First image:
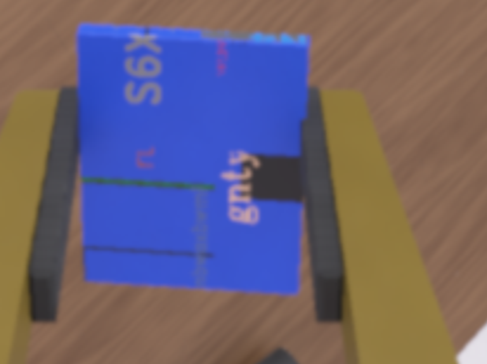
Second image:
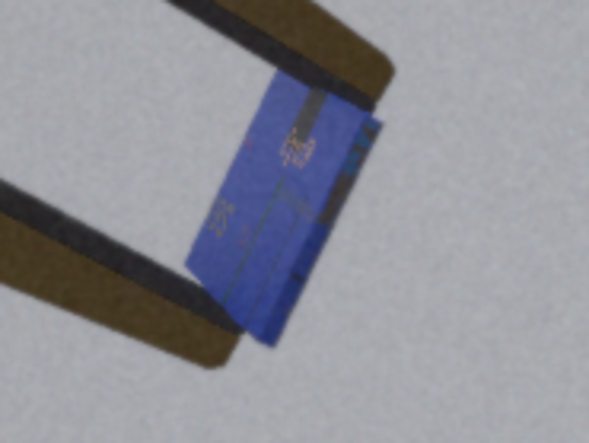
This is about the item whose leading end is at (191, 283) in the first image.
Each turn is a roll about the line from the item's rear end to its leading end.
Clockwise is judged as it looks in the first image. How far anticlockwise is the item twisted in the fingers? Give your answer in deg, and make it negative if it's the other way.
-5

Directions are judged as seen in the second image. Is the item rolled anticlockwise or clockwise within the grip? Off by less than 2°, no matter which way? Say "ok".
Anticlockwise

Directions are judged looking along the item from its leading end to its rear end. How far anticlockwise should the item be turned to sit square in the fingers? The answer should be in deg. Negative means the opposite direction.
-5
